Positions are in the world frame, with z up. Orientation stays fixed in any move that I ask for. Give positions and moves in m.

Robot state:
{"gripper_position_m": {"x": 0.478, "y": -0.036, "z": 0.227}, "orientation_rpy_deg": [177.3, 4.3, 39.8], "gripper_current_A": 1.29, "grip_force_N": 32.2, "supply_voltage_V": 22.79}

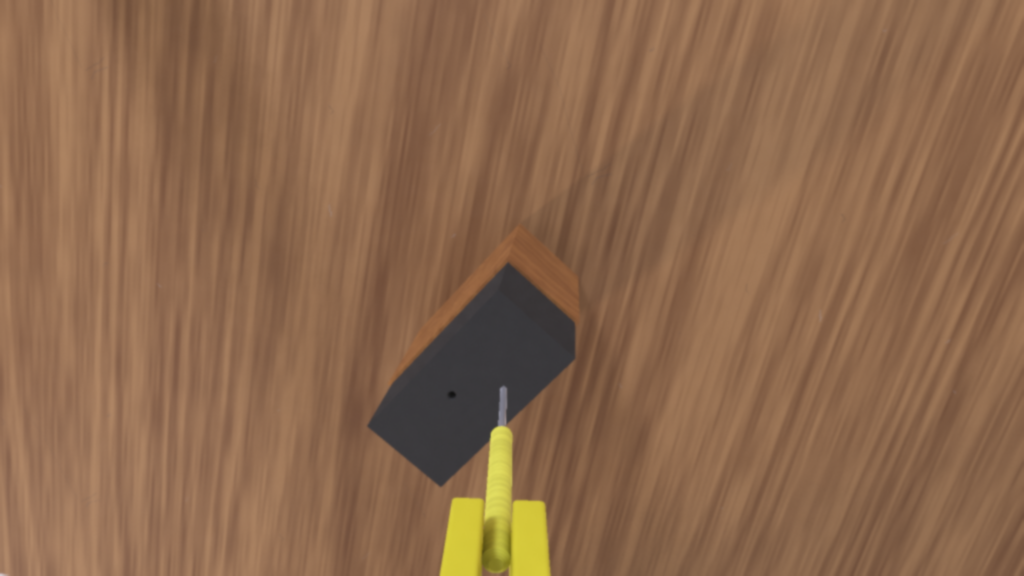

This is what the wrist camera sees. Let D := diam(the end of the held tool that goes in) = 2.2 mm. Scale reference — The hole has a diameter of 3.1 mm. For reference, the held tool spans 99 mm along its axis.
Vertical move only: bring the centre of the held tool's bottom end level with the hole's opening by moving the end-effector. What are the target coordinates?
{"x": 0.478, "y": -0.036, "z": 0.202}
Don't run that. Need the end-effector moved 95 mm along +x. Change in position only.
{"x": 0.095, "y": 0.000, "z": 0.000}
